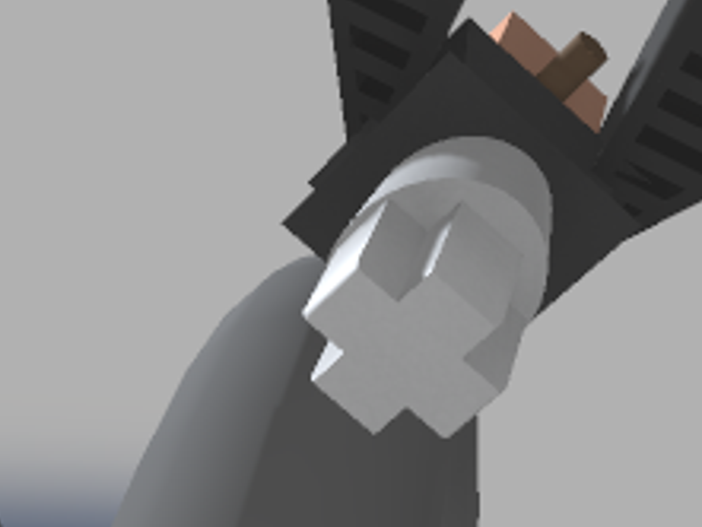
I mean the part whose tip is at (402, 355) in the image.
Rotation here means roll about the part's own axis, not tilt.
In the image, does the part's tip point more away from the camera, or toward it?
toward
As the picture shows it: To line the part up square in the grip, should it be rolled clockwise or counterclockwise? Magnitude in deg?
counterclockwise, 17.2°
